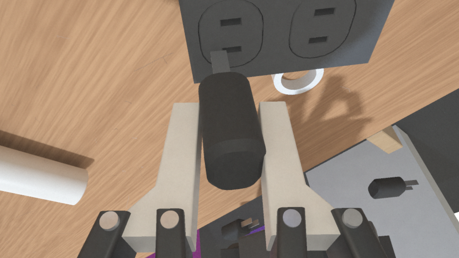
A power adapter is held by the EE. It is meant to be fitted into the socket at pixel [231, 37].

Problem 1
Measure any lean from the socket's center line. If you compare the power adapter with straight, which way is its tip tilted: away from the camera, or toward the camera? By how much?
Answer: Away from the camera, 3 degrees

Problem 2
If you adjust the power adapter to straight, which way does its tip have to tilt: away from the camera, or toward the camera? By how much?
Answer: Toward the camera, 3 degrees

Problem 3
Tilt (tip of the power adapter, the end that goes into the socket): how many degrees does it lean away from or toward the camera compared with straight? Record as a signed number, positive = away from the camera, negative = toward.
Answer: 3°

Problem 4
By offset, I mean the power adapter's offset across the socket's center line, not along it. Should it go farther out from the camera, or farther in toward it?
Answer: Farther in toward the camera, 10.5 mm.

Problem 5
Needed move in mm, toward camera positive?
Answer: 10.5 mm

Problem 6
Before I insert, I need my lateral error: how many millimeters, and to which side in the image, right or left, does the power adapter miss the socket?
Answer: 6.9 mm, left

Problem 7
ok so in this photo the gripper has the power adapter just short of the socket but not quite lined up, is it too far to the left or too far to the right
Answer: too far to the left

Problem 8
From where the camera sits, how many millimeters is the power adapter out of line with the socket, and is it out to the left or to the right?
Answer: 6.9 mm, to the left
